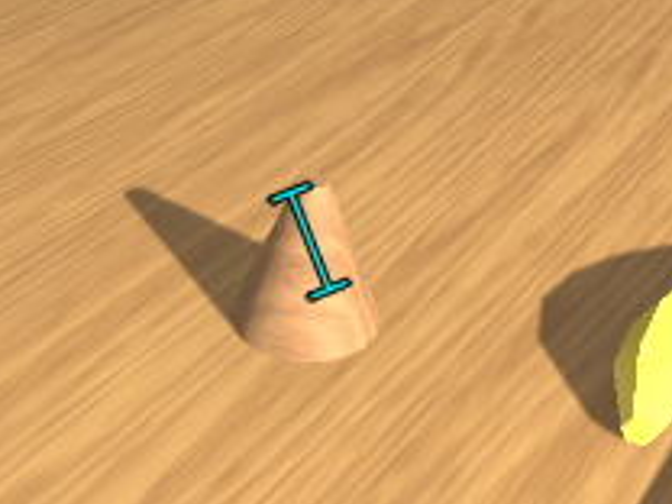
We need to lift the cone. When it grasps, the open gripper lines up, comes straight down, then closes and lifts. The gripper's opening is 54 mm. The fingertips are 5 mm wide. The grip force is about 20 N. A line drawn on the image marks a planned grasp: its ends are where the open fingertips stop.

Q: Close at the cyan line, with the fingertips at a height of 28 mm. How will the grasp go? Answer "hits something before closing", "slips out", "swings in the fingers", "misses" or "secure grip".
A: secure grip
